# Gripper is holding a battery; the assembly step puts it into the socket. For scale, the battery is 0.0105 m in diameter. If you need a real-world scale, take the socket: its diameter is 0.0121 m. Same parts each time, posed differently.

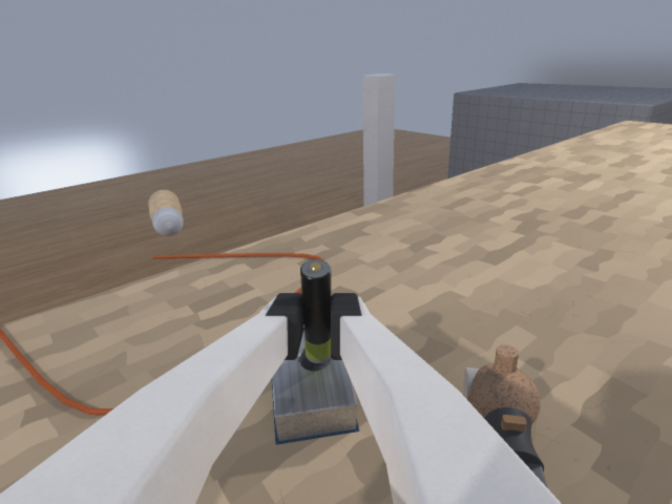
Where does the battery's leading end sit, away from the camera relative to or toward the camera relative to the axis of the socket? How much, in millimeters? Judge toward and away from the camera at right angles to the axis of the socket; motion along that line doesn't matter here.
0 mm
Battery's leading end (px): (318, 353)
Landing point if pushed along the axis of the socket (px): (318, 357)
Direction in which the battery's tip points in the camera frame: [0.00, 0.80, 0.60]

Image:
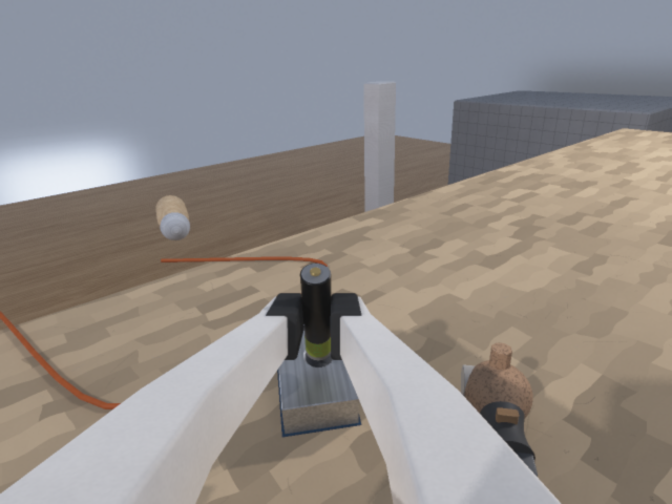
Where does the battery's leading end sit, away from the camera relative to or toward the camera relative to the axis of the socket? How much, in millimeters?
Toward, 5 mm
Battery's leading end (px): (318, 349)
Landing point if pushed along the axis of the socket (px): (319, 363)
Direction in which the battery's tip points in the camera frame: [0.00, 0.74, 0.67]
